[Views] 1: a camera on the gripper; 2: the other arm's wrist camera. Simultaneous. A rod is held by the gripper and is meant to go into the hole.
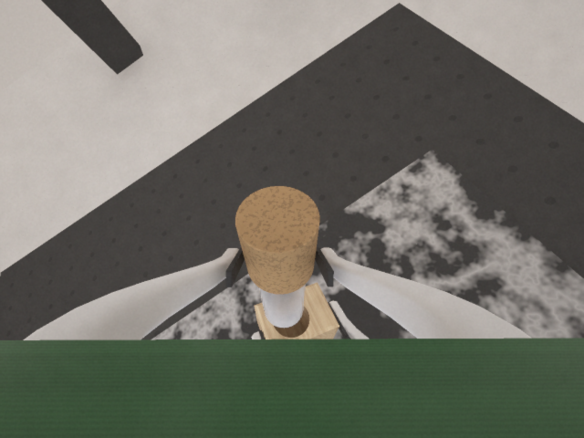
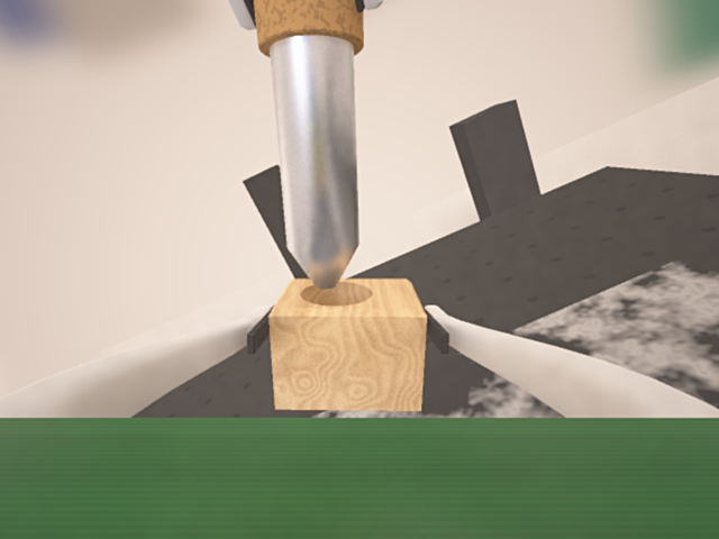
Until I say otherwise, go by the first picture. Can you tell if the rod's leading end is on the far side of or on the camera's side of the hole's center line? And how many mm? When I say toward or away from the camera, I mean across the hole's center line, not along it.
1.2 mm to the far side

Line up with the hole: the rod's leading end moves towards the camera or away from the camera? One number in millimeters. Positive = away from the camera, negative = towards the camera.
-1.2

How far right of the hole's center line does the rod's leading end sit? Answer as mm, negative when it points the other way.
-5.6

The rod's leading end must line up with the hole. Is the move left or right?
right

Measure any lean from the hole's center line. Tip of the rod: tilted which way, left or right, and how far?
2° to the right

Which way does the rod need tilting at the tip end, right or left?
Left

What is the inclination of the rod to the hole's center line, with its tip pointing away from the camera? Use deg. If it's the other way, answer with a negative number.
1
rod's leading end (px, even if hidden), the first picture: [284, 315]
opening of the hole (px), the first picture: [290, 318]
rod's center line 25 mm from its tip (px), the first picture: [283, 304]
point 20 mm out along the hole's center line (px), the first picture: [291, 309]
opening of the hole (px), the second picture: [336, 292]
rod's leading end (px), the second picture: [326, 285]
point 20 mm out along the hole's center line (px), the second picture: [335, 246]
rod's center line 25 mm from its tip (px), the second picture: [322, 227]
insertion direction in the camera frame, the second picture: [0.00, 0.96, 0.28]
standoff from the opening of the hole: 2.0 mm
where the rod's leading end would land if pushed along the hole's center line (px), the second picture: [326, 290]
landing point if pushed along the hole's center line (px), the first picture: [284, 316]

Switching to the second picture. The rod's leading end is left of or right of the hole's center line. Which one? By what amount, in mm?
4.3 mm left

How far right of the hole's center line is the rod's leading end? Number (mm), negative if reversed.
-4.3

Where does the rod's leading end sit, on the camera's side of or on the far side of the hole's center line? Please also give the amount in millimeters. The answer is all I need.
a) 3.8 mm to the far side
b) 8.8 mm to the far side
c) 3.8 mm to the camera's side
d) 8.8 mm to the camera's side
a
